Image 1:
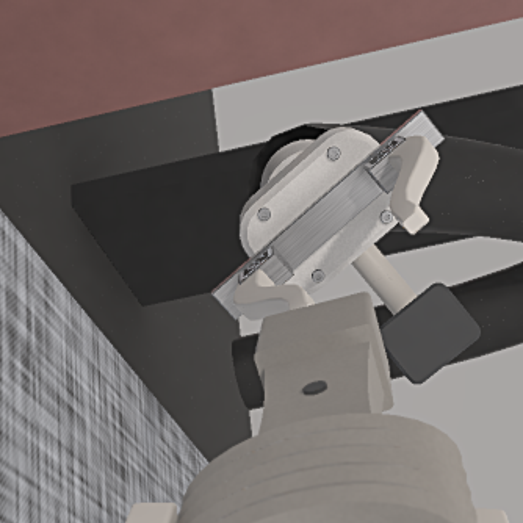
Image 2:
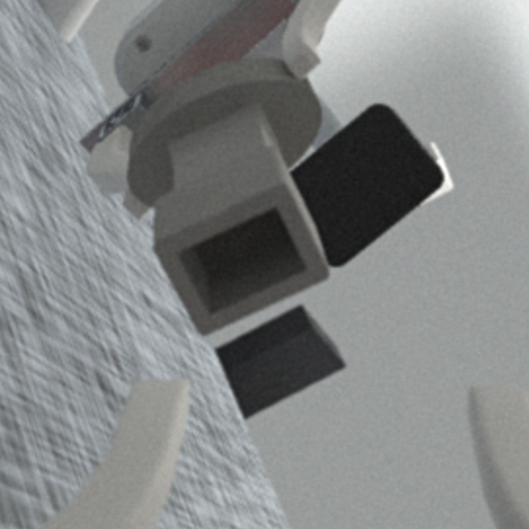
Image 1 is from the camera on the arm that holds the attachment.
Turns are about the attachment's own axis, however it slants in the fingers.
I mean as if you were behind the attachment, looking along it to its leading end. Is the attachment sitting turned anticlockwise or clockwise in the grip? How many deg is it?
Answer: anticlockwise, 16 deg

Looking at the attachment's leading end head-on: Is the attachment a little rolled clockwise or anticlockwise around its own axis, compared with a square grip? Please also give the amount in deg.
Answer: clockwise, 16 deg

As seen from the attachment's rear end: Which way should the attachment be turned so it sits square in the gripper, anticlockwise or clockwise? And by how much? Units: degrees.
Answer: clockwise, 16 deg

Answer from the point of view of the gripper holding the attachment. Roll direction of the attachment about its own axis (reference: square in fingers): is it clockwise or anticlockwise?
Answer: anticlockwise
